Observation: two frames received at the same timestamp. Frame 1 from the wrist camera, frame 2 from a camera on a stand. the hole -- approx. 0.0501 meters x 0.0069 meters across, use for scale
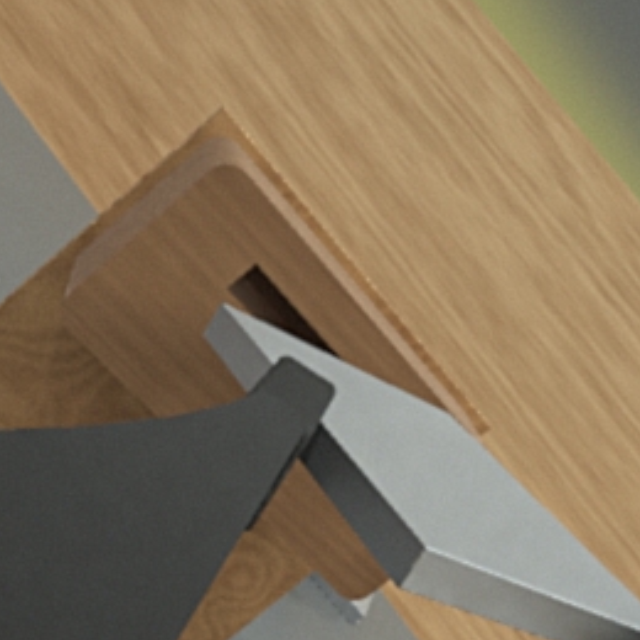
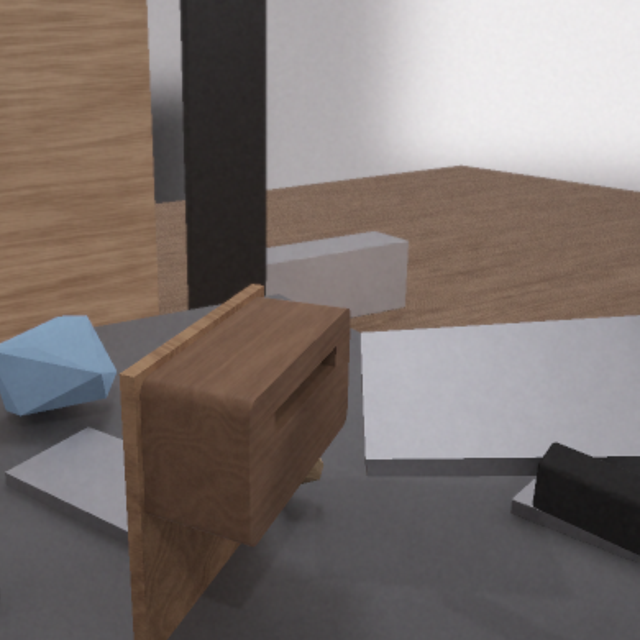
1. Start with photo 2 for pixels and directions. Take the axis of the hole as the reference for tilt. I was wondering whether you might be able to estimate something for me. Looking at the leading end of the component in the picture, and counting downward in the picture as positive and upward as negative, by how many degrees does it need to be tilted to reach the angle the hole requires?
-13°
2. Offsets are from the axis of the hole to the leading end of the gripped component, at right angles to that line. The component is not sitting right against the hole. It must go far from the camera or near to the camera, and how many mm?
Far from the camera, by 6.6 mm.
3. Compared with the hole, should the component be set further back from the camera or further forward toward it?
Further back
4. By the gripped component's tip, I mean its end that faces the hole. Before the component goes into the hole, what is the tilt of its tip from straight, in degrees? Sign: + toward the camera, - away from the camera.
+11°
